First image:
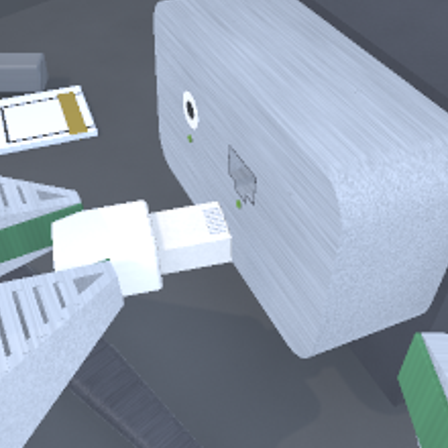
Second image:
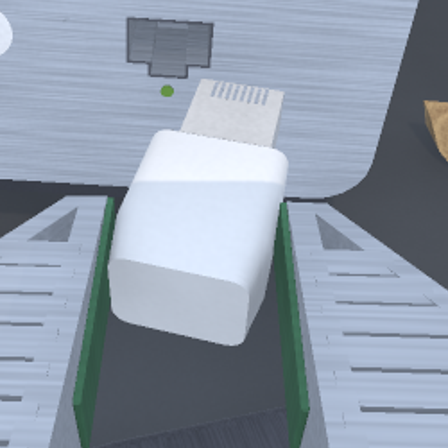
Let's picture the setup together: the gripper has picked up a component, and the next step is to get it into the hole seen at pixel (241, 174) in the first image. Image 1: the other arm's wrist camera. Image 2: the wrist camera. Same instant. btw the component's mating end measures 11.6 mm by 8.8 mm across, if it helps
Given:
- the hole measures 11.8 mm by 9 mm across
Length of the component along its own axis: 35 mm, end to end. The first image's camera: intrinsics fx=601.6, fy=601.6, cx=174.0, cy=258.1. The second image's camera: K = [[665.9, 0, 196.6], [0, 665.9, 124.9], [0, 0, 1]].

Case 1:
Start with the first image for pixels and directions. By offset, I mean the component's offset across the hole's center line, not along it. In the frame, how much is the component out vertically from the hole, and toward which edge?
10 mm, toward the bottom edge
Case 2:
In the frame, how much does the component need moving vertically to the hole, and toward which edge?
10 mm, toward the top edge
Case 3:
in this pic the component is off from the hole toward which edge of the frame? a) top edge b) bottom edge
b
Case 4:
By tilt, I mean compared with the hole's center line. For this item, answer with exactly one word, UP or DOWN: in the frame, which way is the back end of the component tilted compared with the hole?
UP
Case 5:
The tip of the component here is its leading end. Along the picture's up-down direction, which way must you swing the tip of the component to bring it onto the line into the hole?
Upward
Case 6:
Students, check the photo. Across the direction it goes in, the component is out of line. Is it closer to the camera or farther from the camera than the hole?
Closer
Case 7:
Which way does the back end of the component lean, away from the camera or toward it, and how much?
Away from the camera, 11 degrees.
